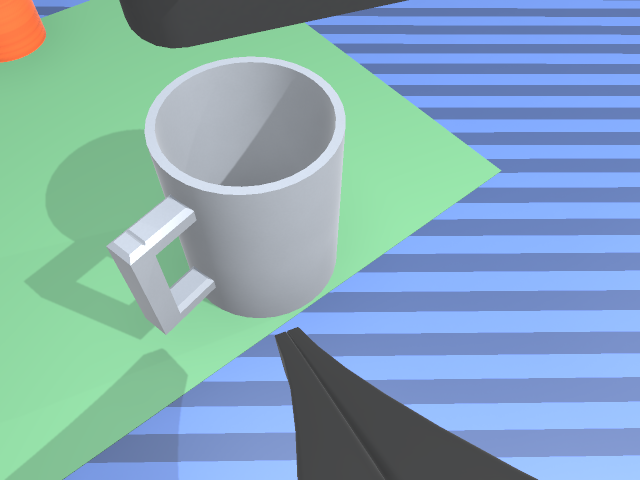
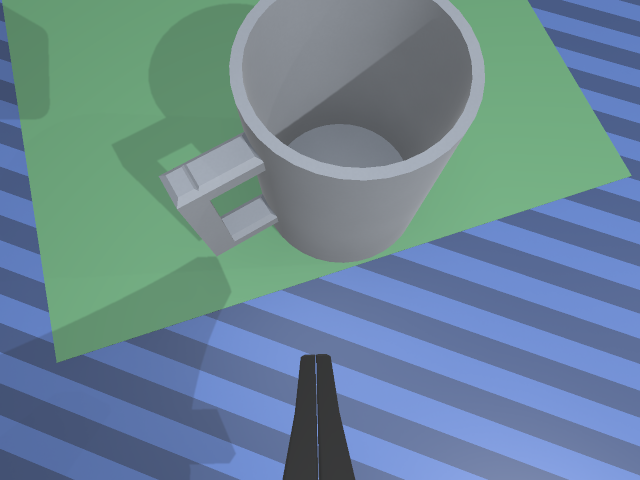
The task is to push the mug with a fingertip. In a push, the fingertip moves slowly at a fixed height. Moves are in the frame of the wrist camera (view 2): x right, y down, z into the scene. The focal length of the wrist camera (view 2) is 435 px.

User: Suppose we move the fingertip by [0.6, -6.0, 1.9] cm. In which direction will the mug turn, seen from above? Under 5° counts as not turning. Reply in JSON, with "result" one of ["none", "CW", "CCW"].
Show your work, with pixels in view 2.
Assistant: The push goes from [315, 367] to [334, 151].
In view 2, it goes mostly up.
The center of mass is at [331, 157]. Projected to the push's height, it's at [335, 110].
The push's line passes through the center of mass.
Pushing up, through the center of mass, slides it with almost no turn.
Answer: {"result": "none"}

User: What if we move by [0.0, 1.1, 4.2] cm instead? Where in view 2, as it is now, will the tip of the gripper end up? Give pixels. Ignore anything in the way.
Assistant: [317, 364]

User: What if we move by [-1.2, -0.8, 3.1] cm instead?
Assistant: [281, 315]
